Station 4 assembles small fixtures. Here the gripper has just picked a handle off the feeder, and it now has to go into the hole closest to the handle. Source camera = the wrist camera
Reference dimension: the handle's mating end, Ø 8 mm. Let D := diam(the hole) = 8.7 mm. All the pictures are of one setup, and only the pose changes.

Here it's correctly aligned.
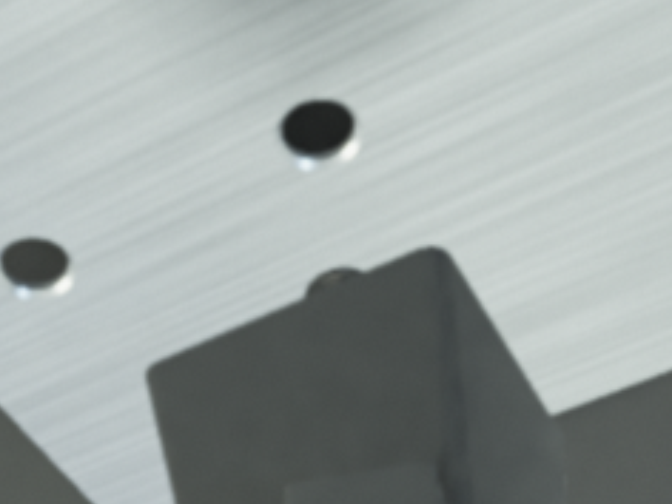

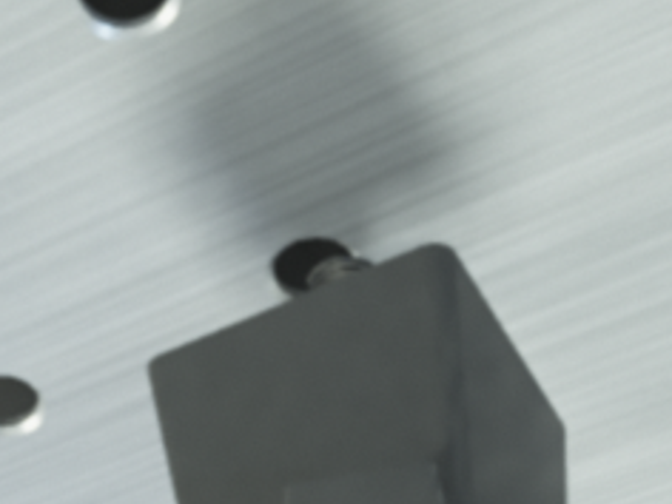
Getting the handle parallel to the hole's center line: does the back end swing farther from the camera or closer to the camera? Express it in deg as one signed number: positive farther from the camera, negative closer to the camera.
-2
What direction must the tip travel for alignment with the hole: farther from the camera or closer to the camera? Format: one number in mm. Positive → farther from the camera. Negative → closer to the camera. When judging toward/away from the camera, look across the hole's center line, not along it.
1
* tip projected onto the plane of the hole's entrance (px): (342, 263)
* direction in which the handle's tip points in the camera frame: [0.01, -0.73, 0.68]

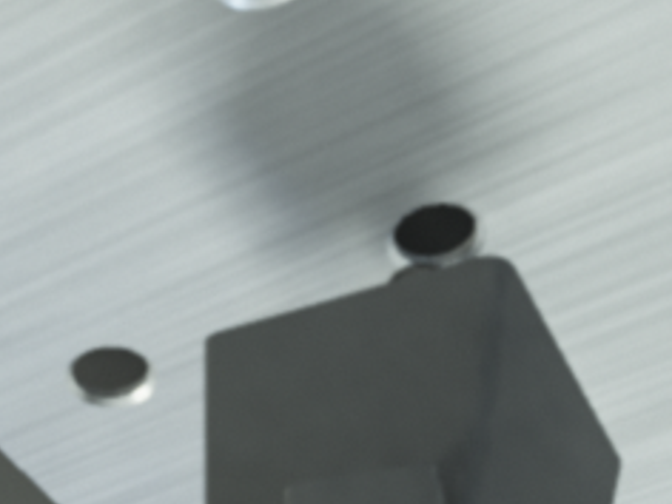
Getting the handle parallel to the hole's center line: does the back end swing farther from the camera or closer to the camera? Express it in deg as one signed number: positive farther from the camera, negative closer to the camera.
4
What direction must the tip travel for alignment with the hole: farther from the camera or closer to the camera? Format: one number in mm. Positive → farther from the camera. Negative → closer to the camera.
-3
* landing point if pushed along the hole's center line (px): (420, 264)
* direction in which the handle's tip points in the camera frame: [0.19, -0.72, 0.67]

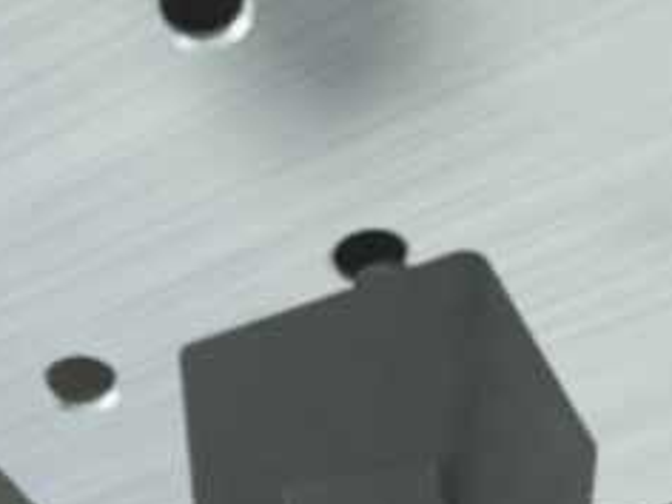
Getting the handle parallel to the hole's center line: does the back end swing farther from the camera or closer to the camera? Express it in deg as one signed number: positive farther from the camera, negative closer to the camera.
0
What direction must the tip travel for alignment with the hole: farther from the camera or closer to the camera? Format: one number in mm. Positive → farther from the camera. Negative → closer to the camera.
10
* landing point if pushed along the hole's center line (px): (375, 190)
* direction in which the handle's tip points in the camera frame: [0.11, -0.72, 0.69]

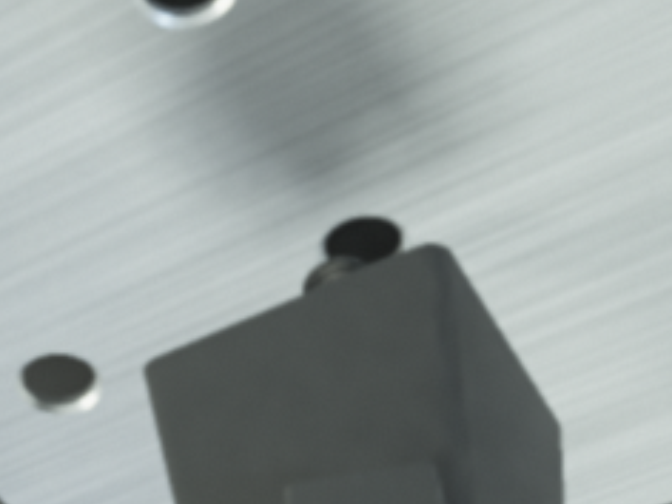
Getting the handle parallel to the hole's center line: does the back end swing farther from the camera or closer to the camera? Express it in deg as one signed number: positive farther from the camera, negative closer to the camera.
-1
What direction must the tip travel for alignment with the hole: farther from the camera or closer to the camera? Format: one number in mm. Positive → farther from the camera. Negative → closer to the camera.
4
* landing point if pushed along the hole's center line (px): (332, 229)
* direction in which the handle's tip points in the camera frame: [-0.01, -0.72, 0.69]

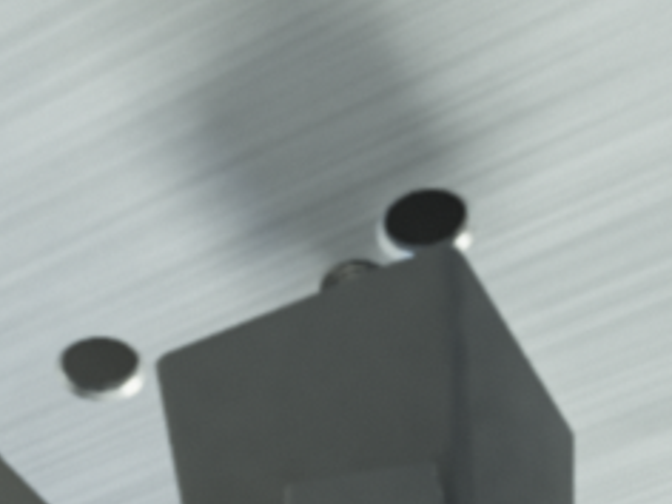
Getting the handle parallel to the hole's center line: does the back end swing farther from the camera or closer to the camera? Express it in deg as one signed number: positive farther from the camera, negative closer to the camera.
-1
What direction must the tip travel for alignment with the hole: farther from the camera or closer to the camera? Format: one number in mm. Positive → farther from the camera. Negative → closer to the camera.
-3
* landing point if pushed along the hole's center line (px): (353, 265)
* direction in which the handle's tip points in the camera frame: [0.03, -0.72, 0.69]

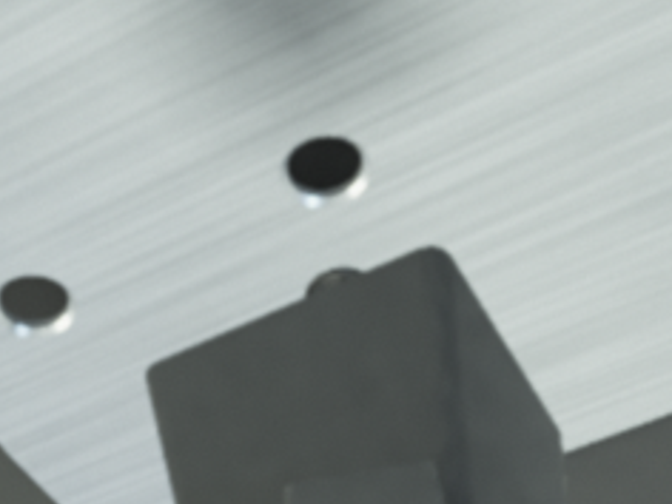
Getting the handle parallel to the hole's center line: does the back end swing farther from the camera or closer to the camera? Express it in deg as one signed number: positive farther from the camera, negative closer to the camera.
0
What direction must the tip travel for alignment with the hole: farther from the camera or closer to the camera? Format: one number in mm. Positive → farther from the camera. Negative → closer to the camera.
0
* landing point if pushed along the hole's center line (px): (323, 171)
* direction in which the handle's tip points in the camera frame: [0.00, -0.70, 0.71]

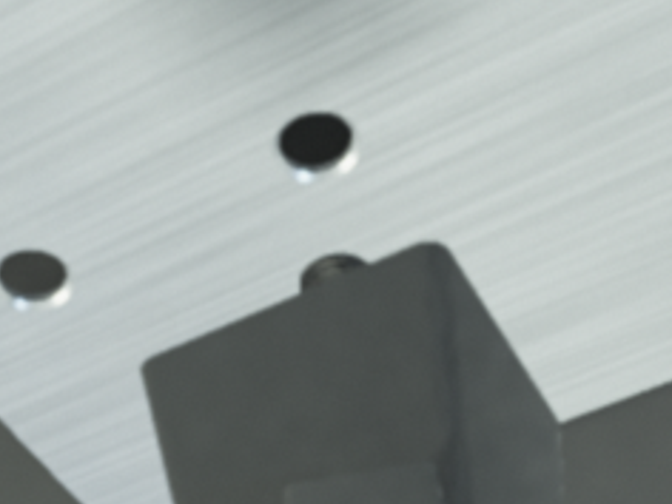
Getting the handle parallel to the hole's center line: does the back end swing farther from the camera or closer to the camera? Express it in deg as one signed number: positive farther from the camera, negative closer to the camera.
-3
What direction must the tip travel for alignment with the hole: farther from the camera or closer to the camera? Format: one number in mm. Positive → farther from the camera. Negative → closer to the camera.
3
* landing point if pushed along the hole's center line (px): (314, 125)
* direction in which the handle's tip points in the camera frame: [-0.02, -0.74, 0.68]
